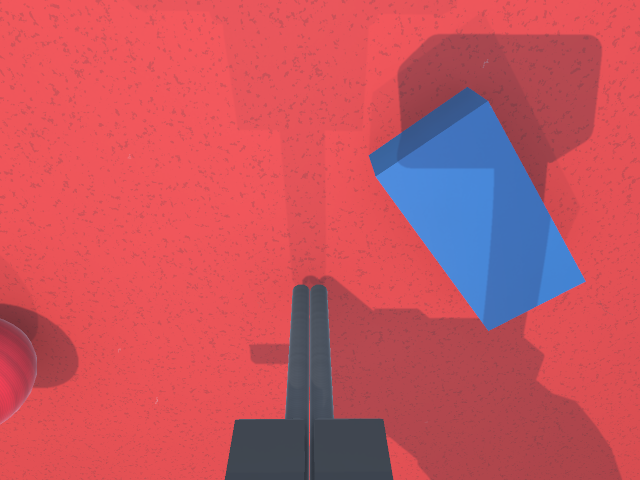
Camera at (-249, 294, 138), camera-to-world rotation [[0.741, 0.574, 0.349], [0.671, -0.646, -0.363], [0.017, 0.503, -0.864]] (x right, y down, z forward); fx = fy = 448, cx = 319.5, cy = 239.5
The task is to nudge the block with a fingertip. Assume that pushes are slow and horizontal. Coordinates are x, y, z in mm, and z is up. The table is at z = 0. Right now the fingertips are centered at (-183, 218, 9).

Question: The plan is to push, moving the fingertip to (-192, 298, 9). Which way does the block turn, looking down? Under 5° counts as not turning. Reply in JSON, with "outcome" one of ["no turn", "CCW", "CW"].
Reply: {"outcome": "CW"}
